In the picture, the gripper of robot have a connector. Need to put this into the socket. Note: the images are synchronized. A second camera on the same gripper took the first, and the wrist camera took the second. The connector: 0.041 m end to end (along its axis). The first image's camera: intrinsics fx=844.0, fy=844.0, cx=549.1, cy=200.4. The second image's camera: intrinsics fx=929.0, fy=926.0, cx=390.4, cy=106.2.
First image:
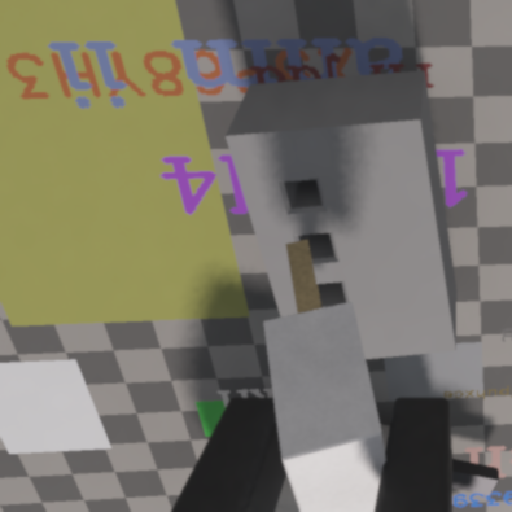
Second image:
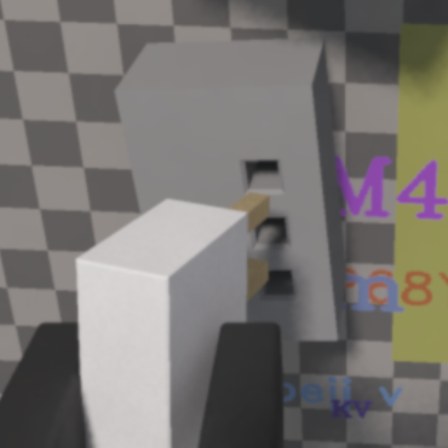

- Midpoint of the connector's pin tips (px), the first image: (308, 292)
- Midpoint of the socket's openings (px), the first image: (316, 248)
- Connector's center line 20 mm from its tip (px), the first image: (325, 385)
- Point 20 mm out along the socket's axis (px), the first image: (299, 319)
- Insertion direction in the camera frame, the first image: [-0.08, -0.56, 0.83]
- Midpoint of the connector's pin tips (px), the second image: (258, 269)
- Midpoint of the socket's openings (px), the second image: (270, 233)
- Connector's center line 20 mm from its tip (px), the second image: (202, 322)
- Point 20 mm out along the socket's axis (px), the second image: (250, 304)
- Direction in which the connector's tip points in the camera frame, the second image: [0.29, -0.24, 0.93]
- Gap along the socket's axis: 11.8 mm
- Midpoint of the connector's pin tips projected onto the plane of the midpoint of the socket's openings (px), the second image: (269, 229)
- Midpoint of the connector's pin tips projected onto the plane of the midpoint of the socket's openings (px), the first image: (317, 252)
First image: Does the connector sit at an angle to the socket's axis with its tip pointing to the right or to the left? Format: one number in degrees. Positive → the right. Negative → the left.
-18
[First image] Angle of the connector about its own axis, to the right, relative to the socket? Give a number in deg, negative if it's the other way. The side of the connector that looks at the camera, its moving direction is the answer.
4
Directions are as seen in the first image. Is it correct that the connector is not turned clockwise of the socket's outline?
No
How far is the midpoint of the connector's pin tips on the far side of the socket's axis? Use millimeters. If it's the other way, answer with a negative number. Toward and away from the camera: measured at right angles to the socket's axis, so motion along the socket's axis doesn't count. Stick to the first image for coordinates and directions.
0.8
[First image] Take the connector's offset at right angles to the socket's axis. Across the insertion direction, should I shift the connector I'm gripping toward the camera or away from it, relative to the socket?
I should shift it toward the camera.
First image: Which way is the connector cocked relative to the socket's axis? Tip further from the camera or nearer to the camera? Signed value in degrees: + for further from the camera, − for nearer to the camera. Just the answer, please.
-8
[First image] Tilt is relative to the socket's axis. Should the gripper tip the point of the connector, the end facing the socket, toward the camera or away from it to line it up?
Away from it
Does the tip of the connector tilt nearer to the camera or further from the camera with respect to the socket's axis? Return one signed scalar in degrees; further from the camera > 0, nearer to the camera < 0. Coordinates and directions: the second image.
8
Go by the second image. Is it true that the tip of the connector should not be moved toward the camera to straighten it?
No
